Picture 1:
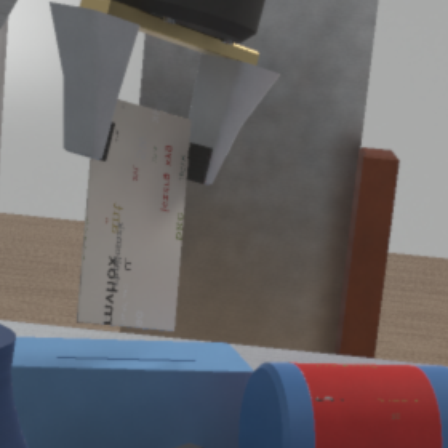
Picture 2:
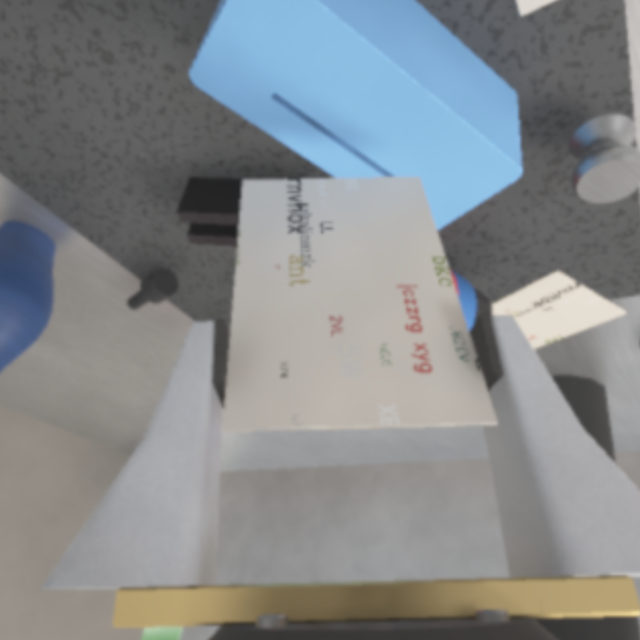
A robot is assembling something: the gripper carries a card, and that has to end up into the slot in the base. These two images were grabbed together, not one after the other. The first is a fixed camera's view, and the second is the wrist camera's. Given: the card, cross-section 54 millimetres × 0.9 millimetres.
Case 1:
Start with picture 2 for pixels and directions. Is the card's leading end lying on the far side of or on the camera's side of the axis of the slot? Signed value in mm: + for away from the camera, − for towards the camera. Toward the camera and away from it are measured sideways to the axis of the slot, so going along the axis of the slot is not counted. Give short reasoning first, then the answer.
Picture 2: tip at (331, 179), slot at (346, 146)
Picture 1: tip at (127, 326), slot at (127, 359)
Let g be the gap along the axis, d the offset away from picture 2's camera, and s the offset to the right in picture 2
s ≈ -2.7 mm
In picture 2 it looks 10.0 mm out along the axis: 0.65 g + 0.76 d + 0.01 s = 10.0
In picture 1 it looks 12.5 mm out along the axis: 0.96 g - 0.2 d + 0.18 s = 12.5
Solving: g = 13.8 mm, d = 1.4 mm
Answer: 1.4
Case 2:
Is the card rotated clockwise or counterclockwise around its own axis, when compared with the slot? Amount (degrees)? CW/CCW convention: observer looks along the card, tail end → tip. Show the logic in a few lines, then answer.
Across its tip, its midline runs from (247, 181) to (415, 177)
Matched to the slot, that would run from (259, 135) to (393, 216)
So it's rolled about 35° counterclockwise
Answer: Counterclockwise, 35 degrees
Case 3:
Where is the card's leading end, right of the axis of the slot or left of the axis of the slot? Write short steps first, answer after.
Tip at (331, 179), slot at (346, 146)
Gap along the axis ≈ 13.8 mm
Pushed straight in, it lands at (337, 148)
Its miss has a component of 8.6 px left
Scale that way ≈ 3.15 px/mm
Offset = 8.6 / 3.15 = 2.7 mm
Answer: Left
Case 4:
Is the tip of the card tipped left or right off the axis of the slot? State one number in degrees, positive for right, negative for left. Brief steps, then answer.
Tip at (331, 179)
50 mm back along its center line: (344, 296)
If it were straight, that would be at (305, 317)
The difference has a component of 34.4 px right
At about 4.0 px/mm, that's 34.4 / 4.0 = 8.6 mm
Its tail end leans asin(8.6 / 50) = 10° that way, so its tip points left
Answer: -10
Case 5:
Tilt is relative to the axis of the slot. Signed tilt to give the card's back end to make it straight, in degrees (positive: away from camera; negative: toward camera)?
+12°
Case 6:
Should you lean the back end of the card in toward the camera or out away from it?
away
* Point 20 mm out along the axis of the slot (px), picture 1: (131, 309)
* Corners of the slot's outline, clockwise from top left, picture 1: (56, 356), (195, 360), (196, 361), (57, 358)
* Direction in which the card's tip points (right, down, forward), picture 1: [-0.08, 1.00, -0.05]
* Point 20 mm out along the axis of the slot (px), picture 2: (338, 192)
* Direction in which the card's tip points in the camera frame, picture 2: [-0.02, -0.77, 0.64]
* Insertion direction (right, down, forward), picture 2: [0.17, -0.86, 0.48]
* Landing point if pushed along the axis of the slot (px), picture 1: (124, 361)
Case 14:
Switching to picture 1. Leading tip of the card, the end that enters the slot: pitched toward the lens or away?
Toward the lens
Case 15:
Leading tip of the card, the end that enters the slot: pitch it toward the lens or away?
Away
